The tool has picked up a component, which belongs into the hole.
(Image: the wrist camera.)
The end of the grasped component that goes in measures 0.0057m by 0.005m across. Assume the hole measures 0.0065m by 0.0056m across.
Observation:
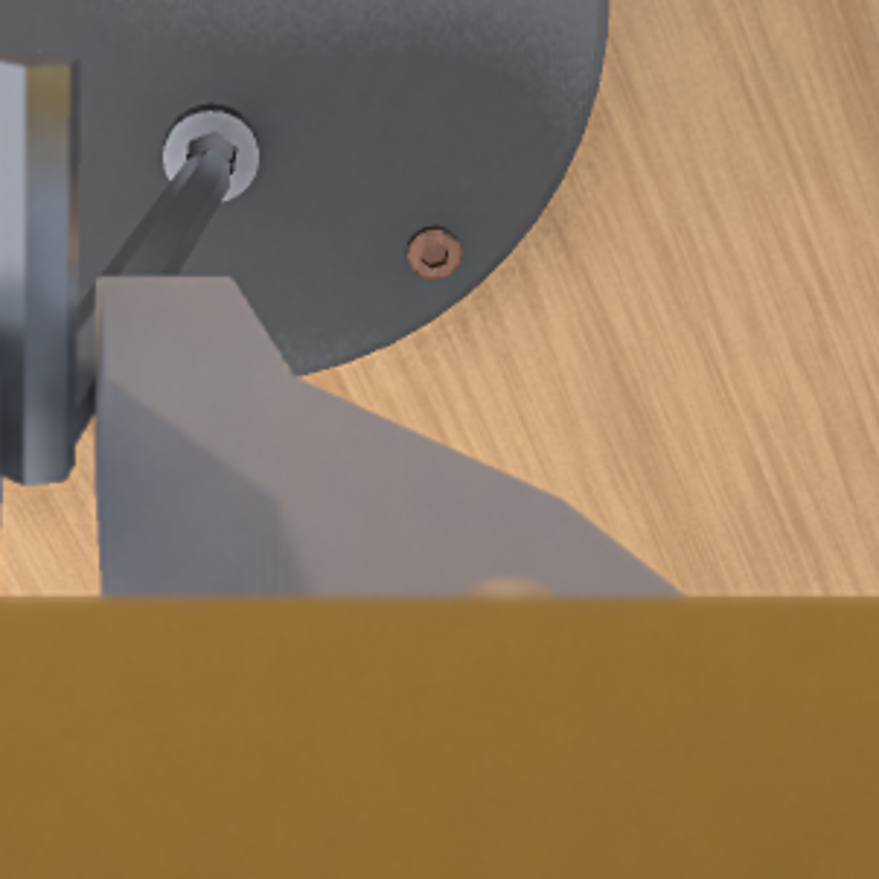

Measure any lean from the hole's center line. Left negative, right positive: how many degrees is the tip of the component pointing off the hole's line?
9°
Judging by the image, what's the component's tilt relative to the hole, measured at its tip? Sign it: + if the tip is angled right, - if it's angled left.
9°
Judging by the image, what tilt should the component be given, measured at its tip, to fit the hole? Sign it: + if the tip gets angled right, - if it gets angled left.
-9°
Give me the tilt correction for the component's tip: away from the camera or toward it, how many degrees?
Toward the camera, 2°
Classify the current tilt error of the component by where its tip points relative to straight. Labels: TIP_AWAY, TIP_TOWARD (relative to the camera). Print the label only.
TIP_AWAY
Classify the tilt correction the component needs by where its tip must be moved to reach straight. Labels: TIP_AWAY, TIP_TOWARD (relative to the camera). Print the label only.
TIP_TOWARD
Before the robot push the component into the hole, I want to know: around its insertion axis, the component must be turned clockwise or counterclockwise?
Clockwise
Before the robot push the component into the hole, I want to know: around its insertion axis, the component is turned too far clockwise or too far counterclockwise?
Too far counterclockwise
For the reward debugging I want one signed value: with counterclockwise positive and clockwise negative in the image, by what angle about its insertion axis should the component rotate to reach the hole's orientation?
-6°
